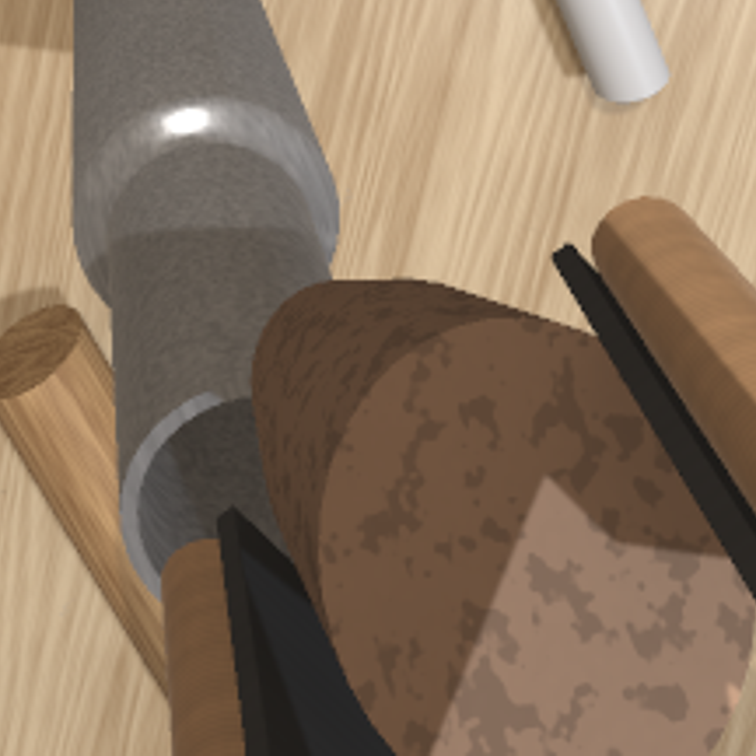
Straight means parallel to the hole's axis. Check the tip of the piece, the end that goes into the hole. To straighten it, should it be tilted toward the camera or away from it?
Toward the camera
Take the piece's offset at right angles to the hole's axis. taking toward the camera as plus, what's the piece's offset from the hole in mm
+13 mm
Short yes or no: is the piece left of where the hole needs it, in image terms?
No
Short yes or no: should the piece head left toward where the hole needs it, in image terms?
Yes
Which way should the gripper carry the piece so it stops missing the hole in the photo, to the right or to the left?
It should carry it to the left.
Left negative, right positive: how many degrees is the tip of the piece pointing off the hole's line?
-8°
